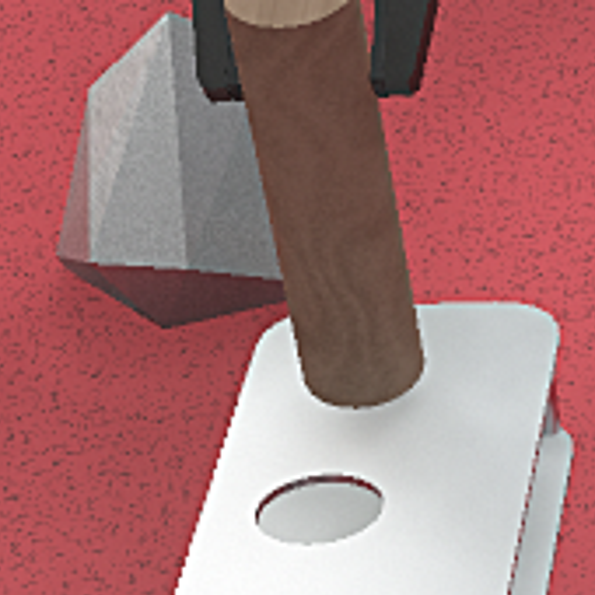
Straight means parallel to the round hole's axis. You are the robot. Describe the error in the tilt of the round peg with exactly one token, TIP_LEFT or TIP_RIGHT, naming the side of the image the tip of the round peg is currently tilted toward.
TIP_RIGHT
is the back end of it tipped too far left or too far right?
left
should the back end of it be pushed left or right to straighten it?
right
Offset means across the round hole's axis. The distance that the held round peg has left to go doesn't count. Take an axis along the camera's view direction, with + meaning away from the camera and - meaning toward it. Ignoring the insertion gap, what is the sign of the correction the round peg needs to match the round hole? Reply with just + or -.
-
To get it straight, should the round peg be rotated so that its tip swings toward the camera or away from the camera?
Toward the camera
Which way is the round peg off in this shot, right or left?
It's off to the right.
